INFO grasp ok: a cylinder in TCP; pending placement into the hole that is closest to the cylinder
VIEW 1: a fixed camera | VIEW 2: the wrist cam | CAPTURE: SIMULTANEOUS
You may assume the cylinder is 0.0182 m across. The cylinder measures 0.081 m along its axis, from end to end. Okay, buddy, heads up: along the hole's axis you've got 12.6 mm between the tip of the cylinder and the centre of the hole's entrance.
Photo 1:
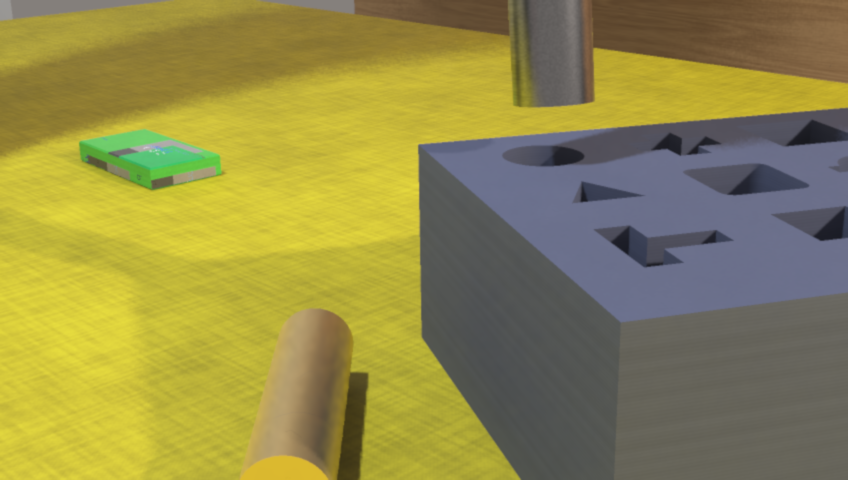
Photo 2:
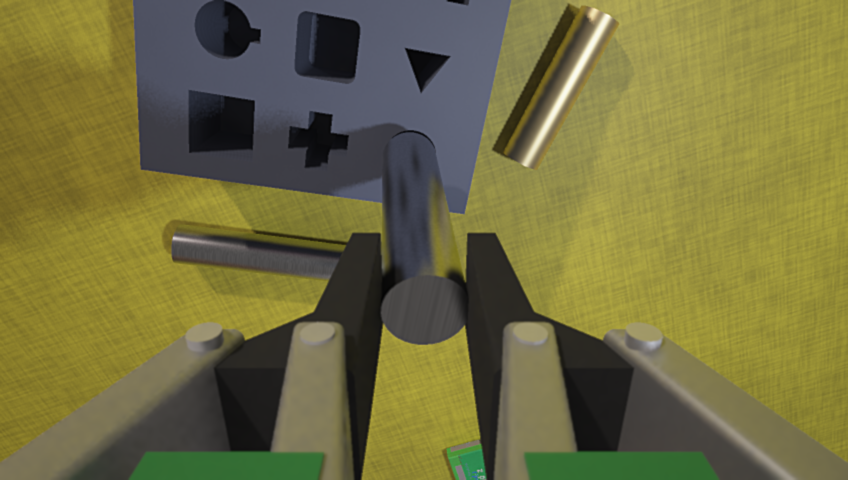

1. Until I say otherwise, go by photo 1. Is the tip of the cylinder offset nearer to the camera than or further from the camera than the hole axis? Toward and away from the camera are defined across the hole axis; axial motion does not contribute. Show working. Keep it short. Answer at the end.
Photo 1: tip at (553, 102), hole at (543, 155)
Photo 2: tip at (409, 158), hole at (410, 155)
Let g be the gap along the axis, d the offset away from photo 1's camera, and s the offset to the right in photo 1
s ≈ 2.2 mm
In photo 1 it looks 11.8 mm out along the axis: 0.97 g + 0.26 d = 11.8
In photo 2 it looks -0.6 mm across the axis (right is positive): -0.68 d - 0.73 s = -0.6
Solving: g = 12.6 mm, d = -1.5 mm
So: nearer

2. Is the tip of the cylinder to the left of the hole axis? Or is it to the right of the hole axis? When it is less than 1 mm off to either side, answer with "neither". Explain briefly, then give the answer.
Tip at (553, 102), hole at (543, 155)
Gap along the axis ≈ 12.6 mm
Pushed straight in, it lands at (552, 157)
Its miss has a component of 9.5 px to the right
Scale that way ≈ 4.42 px/mm
Offset = 9.5 / 4.42 = 2.1 mm
So: right

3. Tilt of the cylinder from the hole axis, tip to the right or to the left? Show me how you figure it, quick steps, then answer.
Tip at (553, 102)
20 mm back along its center line: (550, 11)
If it were straight, that would be at (555, 12)
The difference has a component of 5.7 px to the left
At about 4.6 px/mm, that's 5.7 / 4.6 = 1.2 mm
Its back end leans asin(1.2 / 20) = 3° that way, so its tip points to the right
So: right

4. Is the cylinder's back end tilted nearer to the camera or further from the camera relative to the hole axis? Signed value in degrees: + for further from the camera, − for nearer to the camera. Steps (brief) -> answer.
Tip at (553, 102)
20 mm back along its center line: (550, 11)
If it were straight, that would be at (555, 12)
The difference has a component of 1.5 px further from the camera
At about 0.64 px/mm, that's 1.5 / 0.64 = 2.3 mm
Its back end leans asin(2.3 / 20) = 7° that way, so its tip points nearer to the camera
So: 7

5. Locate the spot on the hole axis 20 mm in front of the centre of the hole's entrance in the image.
(544, 68)

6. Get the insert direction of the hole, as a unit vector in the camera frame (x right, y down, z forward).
[0.02, 0.94, 0.33]

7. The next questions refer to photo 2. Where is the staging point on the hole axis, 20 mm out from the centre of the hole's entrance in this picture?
(413, 171)

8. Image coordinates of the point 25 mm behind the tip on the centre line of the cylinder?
(412, 190)

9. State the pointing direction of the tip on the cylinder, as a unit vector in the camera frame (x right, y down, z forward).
[-0.07, -0.52, 0.85]

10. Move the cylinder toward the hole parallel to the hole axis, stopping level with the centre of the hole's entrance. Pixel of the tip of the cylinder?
(407, 149)
